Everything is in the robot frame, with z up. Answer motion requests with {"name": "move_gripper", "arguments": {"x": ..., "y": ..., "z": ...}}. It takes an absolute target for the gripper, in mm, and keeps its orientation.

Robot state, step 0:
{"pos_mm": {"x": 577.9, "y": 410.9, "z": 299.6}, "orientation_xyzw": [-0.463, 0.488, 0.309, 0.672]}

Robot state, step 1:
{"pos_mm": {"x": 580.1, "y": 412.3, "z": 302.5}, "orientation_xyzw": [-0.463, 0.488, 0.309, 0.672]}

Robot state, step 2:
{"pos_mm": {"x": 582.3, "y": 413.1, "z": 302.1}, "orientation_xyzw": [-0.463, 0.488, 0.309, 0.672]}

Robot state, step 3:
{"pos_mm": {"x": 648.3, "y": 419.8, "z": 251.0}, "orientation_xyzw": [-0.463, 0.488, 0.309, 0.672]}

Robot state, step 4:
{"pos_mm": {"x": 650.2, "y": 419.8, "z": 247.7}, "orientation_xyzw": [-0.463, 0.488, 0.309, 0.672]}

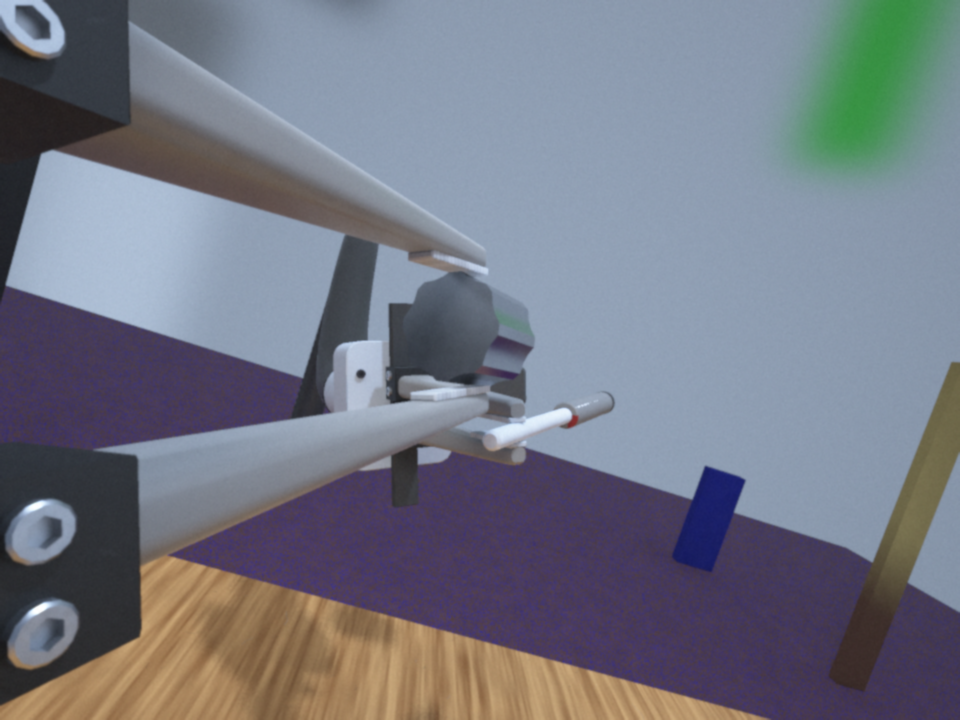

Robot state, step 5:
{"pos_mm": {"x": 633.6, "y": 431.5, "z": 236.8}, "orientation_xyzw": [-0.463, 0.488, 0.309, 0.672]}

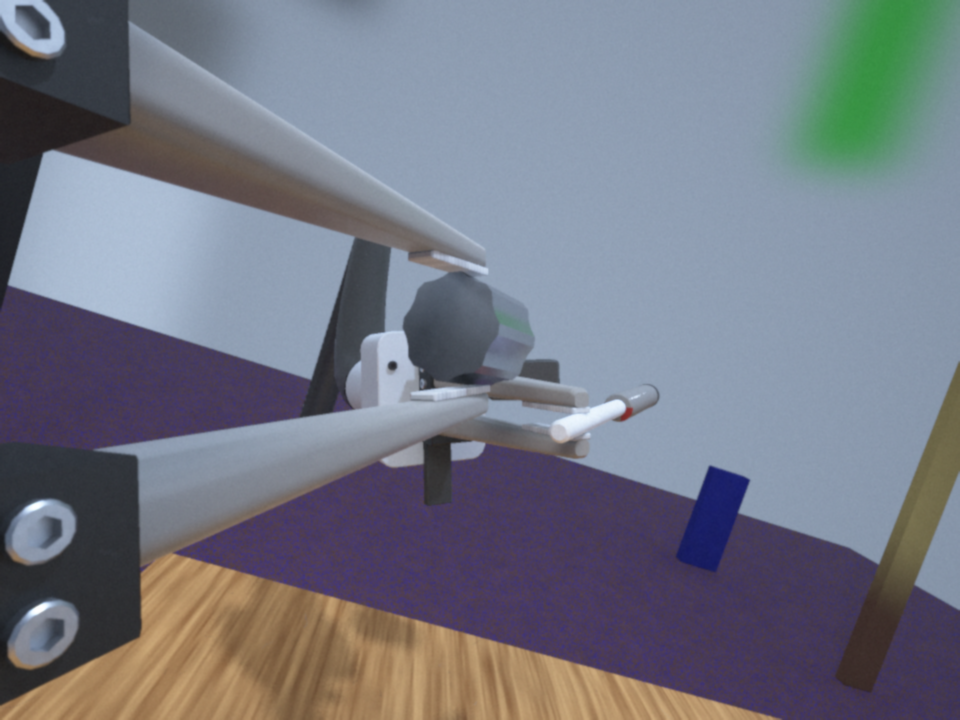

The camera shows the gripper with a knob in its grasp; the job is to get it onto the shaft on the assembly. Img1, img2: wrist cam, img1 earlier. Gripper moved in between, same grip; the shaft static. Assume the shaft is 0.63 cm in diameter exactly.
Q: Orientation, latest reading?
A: [-0.463, 0.488, 0.309, 0.672]

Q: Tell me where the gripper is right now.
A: {"x": 633.6, "y": 431.5, "z": 236.8}

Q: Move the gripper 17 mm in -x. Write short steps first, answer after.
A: Now at {"x": 633.6, "y": 431.5, "z": 236.8}
Move by {"x": -17.0, "y": 0.0, "z": 0.0}
x: 633.6 - 17.0 = 616.6
y: 431.5 + 0.0 = 431.5
z: 236.8 + 0.0 = 236.8
=> {"name": "move_gripper", "arguments": {"x": 616.6, "y": 431.5, "z": 236.8}}

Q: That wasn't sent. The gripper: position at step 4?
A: {"x": 650.2, "y": 419.8, "z": 247.7}
